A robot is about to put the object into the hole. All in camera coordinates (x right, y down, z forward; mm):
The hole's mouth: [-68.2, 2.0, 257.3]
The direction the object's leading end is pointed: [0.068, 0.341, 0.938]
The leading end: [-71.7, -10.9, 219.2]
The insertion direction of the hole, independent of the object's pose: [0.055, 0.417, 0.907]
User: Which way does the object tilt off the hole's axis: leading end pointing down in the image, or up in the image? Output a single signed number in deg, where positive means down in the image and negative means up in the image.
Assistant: -5
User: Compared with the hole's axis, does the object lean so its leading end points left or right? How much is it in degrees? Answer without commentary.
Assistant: Right, 1 deg
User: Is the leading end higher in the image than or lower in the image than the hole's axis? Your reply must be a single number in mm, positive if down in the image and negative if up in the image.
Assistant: +4.2
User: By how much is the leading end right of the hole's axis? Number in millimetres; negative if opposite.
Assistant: -1.3
